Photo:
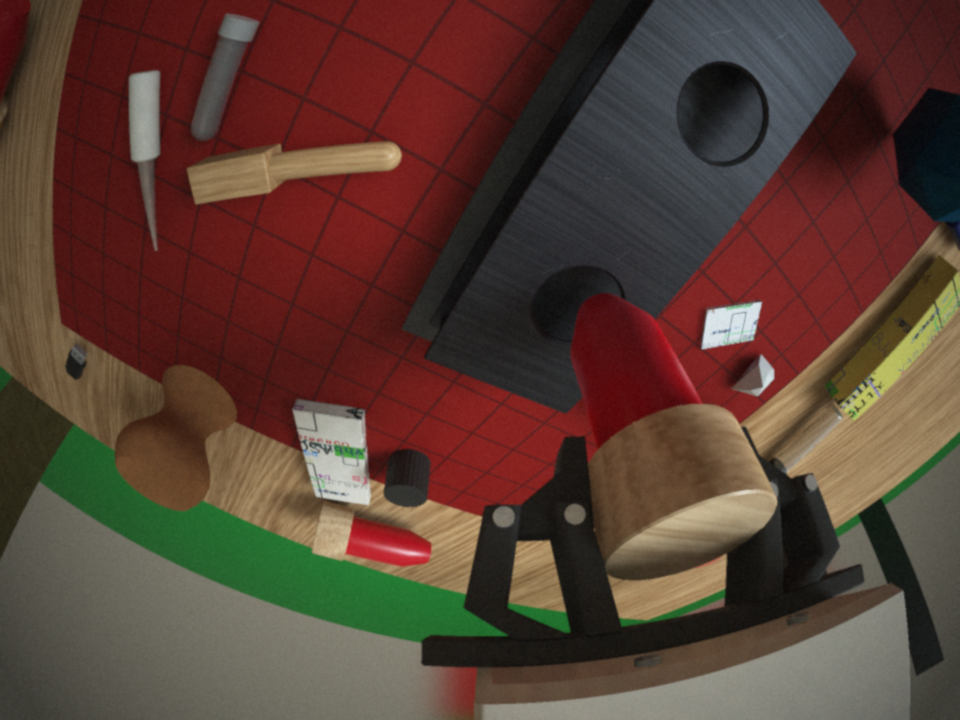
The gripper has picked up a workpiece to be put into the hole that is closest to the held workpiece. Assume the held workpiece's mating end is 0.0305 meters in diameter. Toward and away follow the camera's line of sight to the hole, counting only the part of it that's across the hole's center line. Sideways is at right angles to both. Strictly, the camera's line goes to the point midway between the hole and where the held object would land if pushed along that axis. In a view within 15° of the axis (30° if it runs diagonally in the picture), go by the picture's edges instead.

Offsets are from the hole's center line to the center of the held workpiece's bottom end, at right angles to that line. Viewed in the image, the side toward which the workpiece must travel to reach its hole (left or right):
Left
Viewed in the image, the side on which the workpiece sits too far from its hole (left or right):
Right
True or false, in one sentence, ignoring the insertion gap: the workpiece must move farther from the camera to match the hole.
False, it must not move farther from the camera.
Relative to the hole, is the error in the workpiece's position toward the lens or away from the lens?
Away from the lens
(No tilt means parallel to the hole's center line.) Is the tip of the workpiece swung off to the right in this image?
No.
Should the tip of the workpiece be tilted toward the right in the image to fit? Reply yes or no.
yes
